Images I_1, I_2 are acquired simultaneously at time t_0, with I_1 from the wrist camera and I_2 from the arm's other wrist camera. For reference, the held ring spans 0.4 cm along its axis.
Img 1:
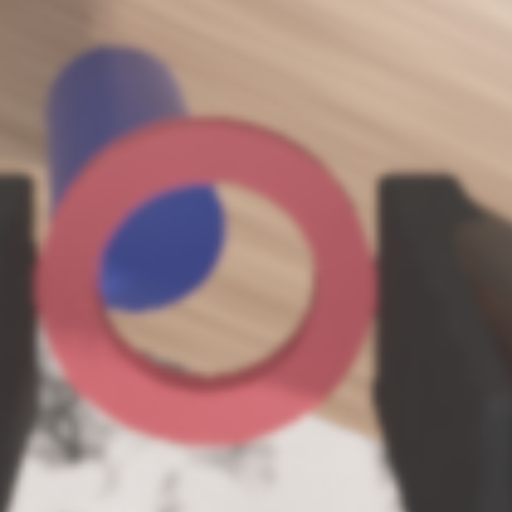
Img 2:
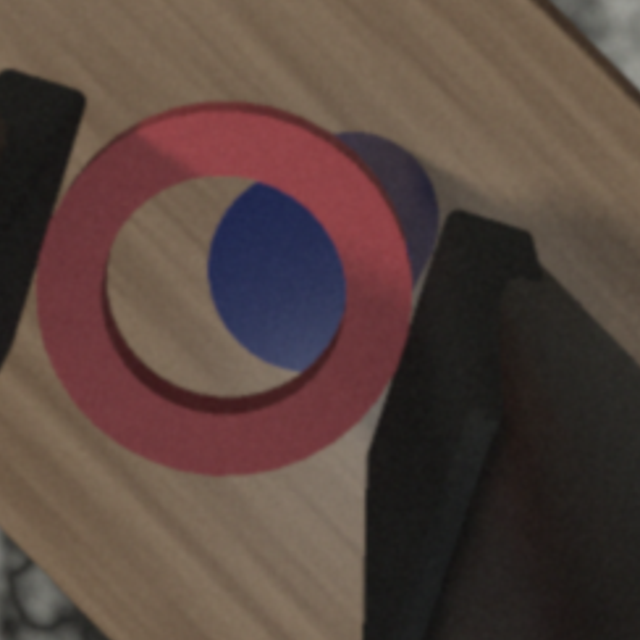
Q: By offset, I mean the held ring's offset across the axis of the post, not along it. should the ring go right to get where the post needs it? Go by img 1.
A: no
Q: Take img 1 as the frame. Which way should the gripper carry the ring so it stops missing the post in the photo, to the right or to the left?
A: It should carry it to the left.
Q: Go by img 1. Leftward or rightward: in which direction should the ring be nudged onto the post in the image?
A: Leftward
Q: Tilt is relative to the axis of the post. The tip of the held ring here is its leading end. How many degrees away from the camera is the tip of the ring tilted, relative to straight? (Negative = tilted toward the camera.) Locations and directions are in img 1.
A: 7°
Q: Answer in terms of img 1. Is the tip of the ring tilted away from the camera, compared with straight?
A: Yes
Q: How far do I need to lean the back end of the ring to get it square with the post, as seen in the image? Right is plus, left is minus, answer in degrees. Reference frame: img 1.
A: 6°
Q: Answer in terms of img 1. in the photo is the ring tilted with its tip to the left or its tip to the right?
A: right
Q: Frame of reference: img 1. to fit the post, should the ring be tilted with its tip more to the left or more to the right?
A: left
